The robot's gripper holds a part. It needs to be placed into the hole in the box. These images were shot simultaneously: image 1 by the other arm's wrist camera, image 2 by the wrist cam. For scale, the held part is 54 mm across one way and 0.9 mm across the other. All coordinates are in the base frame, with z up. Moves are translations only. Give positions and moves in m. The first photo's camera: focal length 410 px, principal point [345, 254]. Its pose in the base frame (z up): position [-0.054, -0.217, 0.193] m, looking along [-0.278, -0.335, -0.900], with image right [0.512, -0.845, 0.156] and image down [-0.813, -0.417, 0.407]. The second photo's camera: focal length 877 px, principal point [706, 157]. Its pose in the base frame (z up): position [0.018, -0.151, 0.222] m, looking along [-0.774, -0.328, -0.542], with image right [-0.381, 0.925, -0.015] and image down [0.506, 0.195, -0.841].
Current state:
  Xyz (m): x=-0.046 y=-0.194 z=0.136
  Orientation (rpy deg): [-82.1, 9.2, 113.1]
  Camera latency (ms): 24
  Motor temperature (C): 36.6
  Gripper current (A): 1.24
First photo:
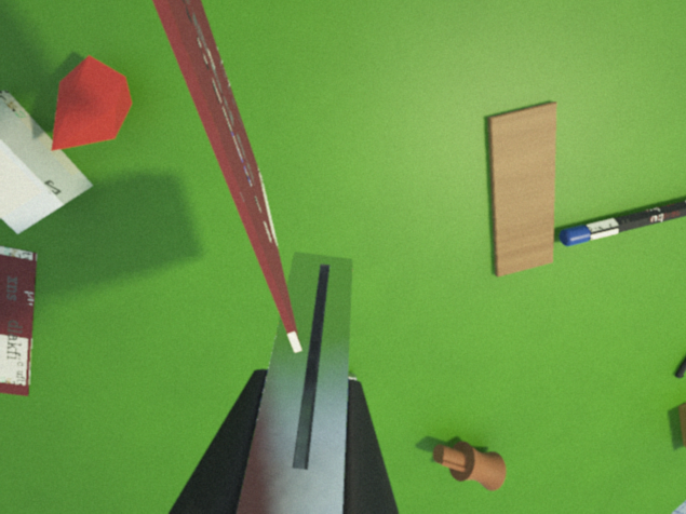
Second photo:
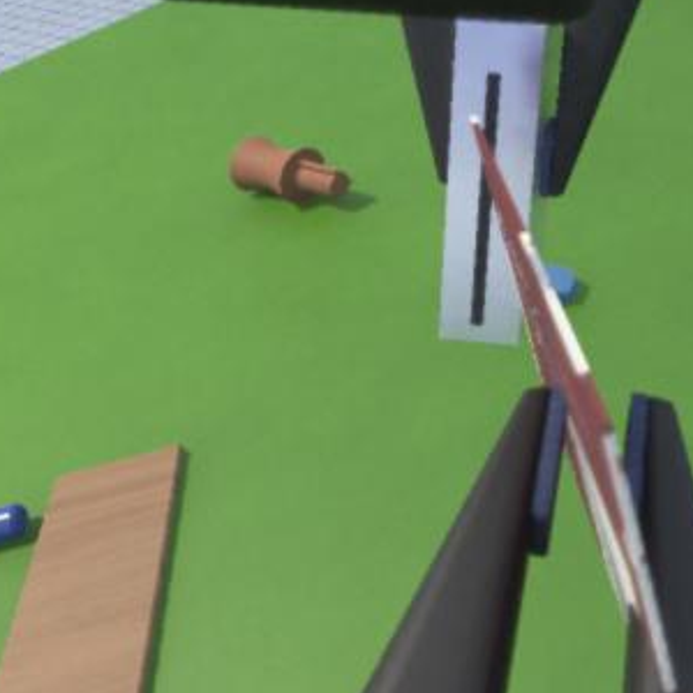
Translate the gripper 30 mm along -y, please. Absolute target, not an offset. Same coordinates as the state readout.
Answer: x=-0.046 y=-0.224 z=0.136
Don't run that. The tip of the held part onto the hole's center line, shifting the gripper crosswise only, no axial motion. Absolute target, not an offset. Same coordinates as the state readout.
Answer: x=-0.042 y=-0.203 z=0.136
